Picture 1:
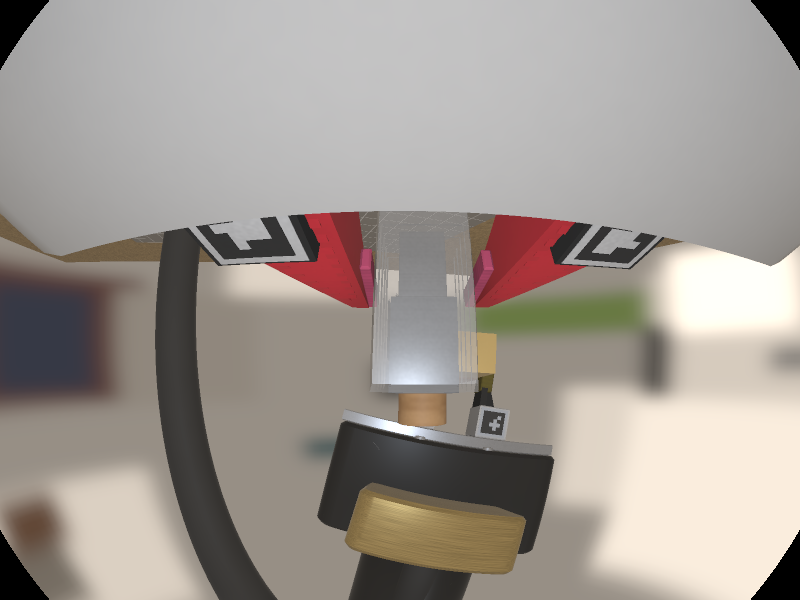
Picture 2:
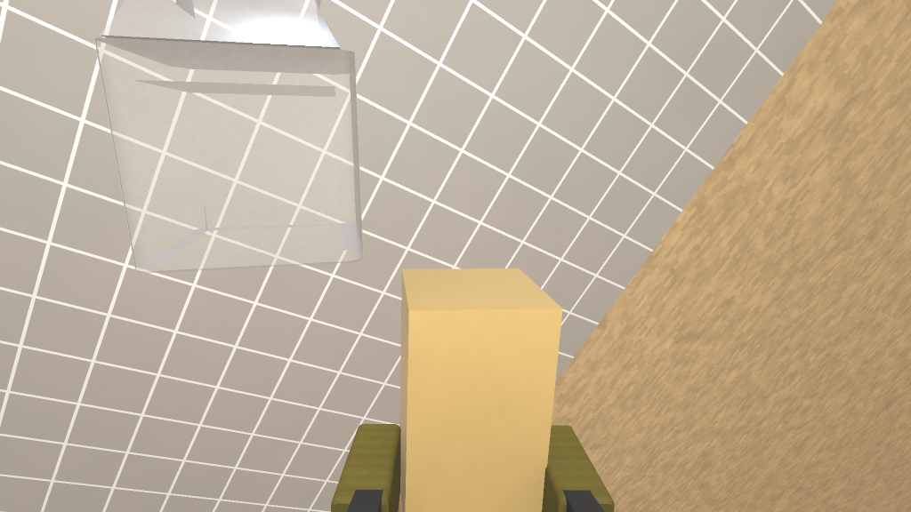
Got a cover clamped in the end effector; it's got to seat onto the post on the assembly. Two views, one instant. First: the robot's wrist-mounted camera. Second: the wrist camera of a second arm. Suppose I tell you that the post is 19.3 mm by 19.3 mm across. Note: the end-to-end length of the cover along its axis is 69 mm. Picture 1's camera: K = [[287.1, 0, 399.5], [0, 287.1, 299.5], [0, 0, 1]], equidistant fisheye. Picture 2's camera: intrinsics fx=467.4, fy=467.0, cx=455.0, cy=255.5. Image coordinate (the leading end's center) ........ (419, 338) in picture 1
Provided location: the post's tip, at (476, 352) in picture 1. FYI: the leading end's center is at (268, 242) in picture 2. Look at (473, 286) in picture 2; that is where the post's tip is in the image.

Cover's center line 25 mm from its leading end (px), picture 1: (420, 327)
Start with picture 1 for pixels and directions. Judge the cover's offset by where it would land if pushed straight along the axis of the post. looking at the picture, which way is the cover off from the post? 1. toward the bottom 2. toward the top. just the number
2
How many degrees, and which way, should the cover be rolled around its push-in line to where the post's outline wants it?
5° clockwise.
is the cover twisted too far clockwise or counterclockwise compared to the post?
counterclockwise
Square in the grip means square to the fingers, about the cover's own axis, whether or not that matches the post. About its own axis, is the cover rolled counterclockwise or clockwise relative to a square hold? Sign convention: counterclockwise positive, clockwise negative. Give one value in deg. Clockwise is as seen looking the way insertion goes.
-1
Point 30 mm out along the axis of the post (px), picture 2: (484, 61)
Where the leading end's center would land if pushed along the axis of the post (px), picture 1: (418, 341)
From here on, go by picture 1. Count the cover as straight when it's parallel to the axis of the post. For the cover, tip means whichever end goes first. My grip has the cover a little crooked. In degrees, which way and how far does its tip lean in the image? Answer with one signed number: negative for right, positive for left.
-2°
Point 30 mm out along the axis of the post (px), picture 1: (496, 340)
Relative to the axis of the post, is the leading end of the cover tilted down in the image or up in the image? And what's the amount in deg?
2 degrees up
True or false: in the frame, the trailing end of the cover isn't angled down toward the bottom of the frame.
False
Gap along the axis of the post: 5.4 mm
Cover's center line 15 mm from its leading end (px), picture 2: (257, 129)
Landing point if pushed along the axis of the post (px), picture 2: (270, 281)
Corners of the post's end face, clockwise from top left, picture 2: (401, 268), (519, 268), (562, 308), (409, 310)
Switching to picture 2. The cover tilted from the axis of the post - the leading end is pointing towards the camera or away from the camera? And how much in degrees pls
2 degrees away
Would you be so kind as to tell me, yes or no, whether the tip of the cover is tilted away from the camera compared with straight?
Yes
